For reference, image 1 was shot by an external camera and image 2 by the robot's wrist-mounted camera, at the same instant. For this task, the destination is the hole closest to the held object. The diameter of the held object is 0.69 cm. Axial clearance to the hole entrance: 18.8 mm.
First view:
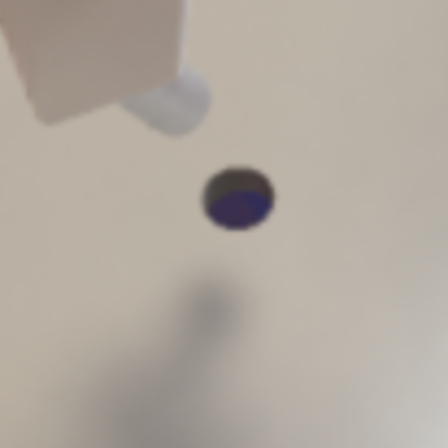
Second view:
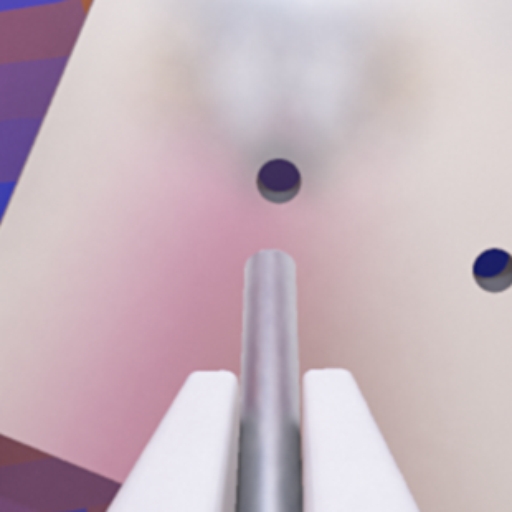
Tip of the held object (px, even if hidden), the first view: (182, 105)
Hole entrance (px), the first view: (238, 198)
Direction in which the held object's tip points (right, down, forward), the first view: [0.38, 0.21, 0.90]
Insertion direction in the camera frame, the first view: [0.00, 0.41, 0.91]
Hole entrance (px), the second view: (278, 181)
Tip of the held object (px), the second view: (270, 263)
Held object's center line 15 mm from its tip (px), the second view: (269, 375)
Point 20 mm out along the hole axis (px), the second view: (275, 240)
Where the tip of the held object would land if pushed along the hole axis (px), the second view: (274, 203)
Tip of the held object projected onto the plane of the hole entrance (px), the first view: (200, 204)
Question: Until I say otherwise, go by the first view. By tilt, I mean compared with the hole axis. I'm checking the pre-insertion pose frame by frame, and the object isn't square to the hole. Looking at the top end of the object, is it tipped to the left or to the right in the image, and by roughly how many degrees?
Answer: To the left, about 23.8°
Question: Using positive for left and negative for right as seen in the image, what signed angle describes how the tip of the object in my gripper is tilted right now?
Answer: -23.8°
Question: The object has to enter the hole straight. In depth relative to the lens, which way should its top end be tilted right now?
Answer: Away from the lens
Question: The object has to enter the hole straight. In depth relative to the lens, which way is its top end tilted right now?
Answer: Toward the lens
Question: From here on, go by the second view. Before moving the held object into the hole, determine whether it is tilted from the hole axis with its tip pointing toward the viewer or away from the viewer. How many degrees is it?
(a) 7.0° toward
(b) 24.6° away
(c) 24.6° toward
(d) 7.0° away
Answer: c
